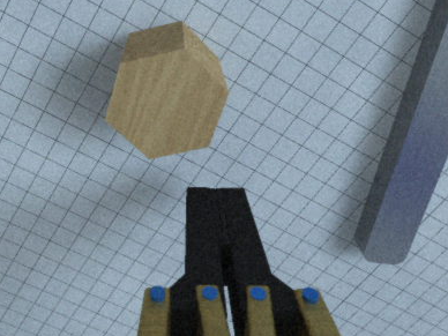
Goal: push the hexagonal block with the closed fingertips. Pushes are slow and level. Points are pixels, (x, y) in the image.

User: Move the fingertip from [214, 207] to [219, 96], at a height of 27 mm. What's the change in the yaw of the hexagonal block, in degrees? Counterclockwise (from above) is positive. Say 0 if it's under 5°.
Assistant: 39

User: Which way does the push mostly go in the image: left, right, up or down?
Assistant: up
